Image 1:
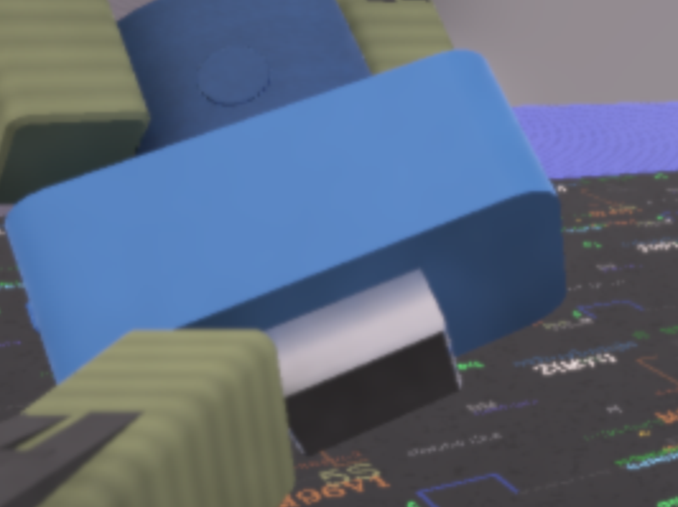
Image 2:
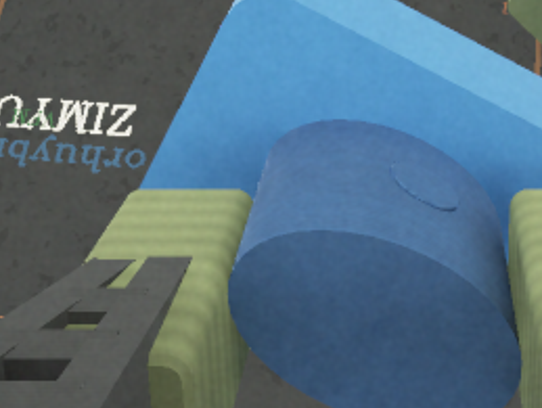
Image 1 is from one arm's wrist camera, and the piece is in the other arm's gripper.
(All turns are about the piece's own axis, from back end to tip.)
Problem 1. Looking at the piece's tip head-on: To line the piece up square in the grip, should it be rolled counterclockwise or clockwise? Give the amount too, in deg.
clockwise, 29 deg

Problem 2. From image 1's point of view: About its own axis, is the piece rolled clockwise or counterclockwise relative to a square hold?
counterclockwise

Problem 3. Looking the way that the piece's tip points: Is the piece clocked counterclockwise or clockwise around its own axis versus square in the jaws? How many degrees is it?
clockwise, 29 deg
